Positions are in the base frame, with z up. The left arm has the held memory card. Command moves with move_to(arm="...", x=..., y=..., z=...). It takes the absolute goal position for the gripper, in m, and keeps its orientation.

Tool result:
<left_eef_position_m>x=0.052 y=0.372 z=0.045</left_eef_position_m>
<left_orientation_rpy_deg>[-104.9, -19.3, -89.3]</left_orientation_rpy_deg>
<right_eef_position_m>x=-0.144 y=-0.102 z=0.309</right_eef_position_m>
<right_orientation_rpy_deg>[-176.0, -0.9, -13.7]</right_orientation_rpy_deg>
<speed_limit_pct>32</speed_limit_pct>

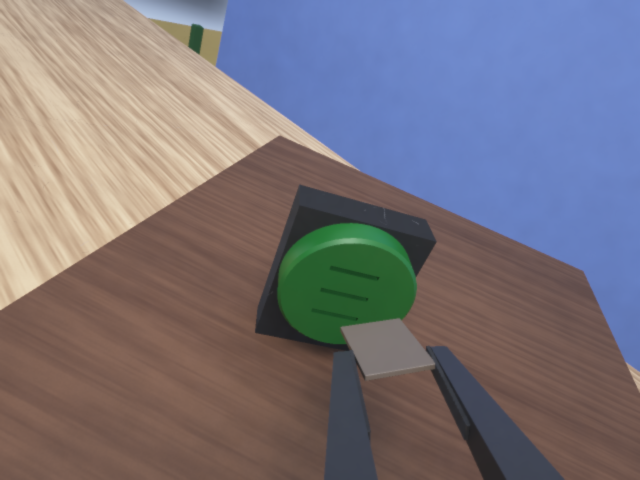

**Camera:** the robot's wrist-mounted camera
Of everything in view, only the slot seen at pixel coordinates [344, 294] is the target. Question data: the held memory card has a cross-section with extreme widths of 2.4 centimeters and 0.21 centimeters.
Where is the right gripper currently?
x=-0.144 y=-0.102 z=0.309
